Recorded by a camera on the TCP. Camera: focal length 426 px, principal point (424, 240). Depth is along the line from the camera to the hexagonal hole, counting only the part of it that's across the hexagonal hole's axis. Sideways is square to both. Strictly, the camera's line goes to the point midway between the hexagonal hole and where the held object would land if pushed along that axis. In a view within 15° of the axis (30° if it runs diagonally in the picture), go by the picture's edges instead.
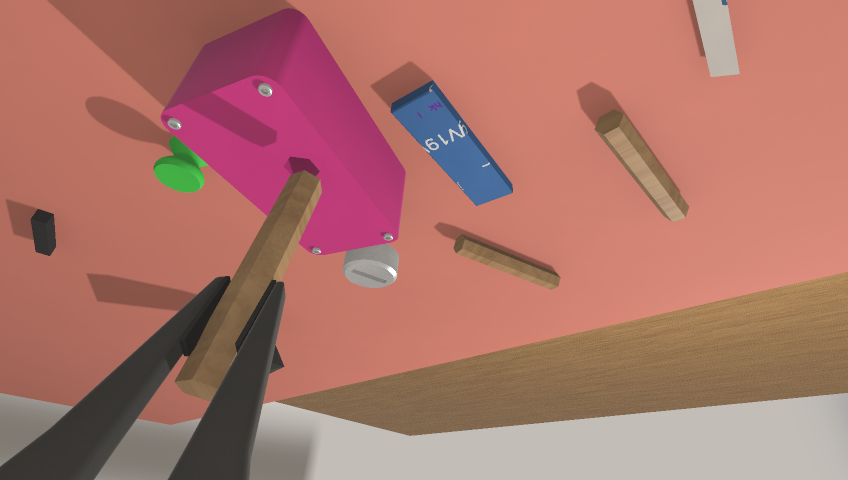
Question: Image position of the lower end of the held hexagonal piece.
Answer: (306, 183)
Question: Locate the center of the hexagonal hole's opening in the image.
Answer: (301, 168)
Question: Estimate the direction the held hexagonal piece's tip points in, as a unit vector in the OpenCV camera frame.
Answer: [0.14, -0.72, 0.68]
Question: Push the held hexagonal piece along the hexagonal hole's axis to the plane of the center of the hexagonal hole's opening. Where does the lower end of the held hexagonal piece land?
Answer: (312, 163)
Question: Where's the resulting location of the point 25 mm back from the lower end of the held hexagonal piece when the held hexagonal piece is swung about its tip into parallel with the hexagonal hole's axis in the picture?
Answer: (290, 237)
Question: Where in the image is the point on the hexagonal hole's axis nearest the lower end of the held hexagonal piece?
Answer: (295, 188)
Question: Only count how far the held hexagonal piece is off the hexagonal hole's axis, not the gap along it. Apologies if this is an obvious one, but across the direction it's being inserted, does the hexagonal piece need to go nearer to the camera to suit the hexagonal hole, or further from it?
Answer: further
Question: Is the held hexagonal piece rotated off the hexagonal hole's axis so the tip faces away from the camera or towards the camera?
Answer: away
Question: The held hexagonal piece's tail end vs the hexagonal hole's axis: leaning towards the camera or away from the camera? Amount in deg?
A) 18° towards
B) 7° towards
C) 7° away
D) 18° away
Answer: B
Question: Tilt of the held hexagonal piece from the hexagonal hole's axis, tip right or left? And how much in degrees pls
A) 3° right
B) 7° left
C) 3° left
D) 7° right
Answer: D
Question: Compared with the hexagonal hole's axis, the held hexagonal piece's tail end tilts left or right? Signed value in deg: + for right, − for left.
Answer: -7
